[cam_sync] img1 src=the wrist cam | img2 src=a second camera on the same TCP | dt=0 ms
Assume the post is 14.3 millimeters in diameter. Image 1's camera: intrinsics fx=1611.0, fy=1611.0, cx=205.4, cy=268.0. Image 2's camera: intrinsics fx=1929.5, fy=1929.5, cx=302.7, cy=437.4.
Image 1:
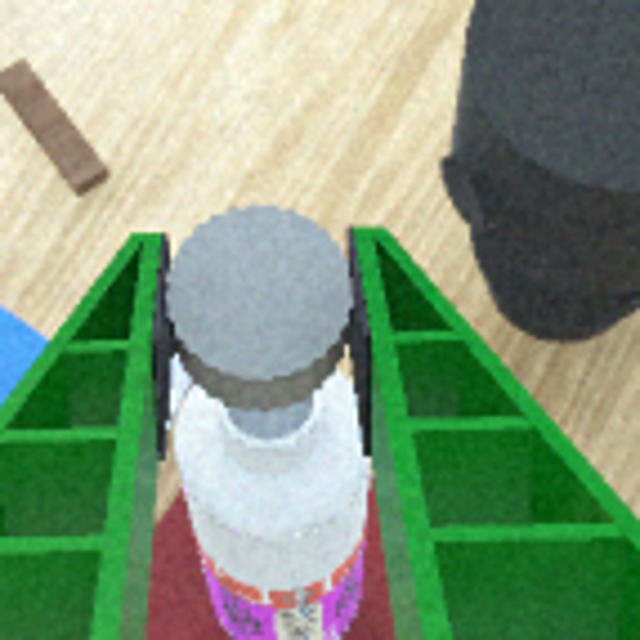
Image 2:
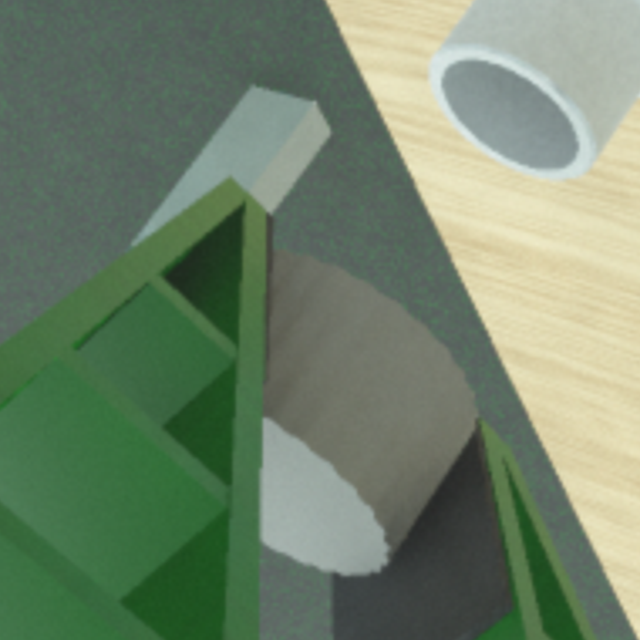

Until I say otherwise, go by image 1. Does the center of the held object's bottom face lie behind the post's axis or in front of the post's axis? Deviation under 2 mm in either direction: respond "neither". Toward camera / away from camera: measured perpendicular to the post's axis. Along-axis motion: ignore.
neither
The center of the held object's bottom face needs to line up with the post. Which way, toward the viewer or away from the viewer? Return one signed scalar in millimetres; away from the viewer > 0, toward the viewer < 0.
0
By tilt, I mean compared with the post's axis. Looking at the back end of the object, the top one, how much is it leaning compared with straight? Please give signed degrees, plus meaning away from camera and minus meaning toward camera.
-4°
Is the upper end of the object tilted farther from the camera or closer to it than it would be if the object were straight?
closer
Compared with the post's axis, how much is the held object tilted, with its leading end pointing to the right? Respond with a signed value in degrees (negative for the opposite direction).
-1
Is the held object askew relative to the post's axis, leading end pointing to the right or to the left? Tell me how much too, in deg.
left, 1 degree
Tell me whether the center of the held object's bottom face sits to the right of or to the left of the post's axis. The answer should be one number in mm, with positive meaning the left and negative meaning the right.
0
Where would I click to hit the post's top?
[268, 397]
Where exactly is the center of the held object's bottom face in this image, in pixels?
[259, 326]
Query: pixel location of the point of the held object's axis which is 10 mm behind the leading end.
[259, 296]
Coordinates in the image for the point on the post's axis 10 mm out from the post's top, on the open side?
[266, 368]
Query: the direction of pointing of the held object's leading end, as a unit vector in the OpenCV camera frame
[0.04, 0.37, 0.93]
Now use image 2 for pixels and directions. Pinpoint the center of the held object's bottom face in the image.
[349, 351]
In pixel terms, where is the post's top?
[509, 116]
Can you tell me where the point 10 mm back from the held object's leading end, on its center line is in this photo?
[273, 459]
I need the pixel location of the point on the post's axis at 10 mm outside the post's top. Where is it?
[439, 216]
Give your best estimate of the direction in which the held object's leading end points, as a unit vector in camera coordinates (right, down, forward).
[0.53, -0.76, 0.38]
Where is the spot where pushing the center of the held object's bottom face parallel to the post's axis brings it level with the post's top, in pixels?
[511, 119]
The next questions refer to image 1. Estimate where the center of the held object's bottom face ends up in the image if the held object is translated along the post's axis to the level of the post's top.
[266, 396]
